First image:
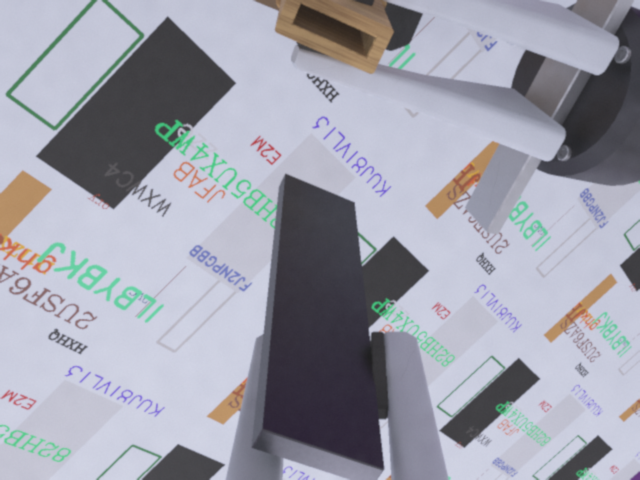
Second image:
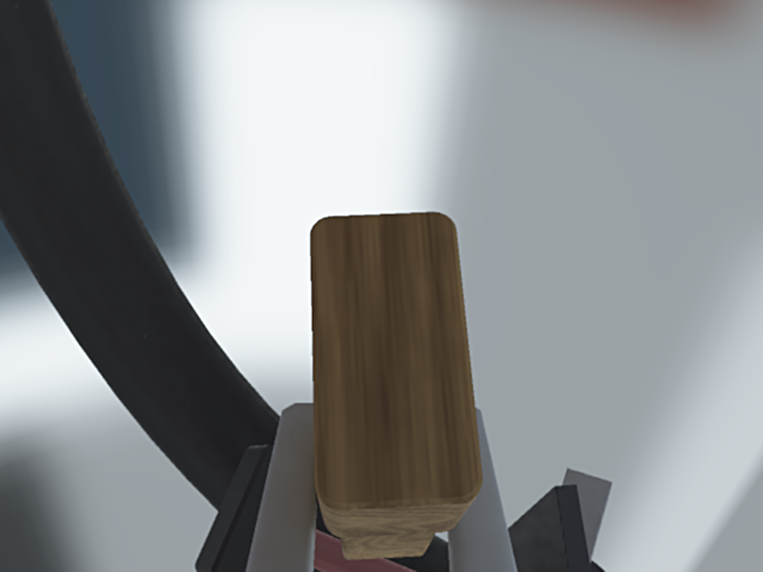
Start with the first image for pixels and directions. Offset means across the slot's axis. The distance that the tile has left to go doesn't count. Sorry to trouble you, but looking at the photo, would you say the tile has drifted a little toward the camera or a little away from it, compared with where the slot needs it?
away
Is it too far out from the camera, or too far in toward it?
Too far out from the camera, 35.7 mm.
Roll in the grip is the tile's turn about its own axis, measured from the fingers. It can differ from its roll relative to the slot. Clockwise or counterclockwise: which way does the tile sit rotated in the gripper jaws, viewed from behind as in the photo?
Clockwise
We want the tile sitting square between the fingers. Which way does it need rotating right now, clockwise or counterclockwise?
It needs rotating counterclockwise, by 26°.
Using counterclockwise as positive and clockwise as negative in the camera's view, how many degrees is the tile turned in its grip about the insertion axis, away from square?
-26°
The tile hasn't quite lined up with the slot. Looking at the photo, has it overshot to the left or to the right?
It has overshot to the left.
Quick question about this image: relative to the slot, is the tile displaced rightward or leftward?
It's displaced leftward.
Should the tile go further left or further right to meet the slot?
right
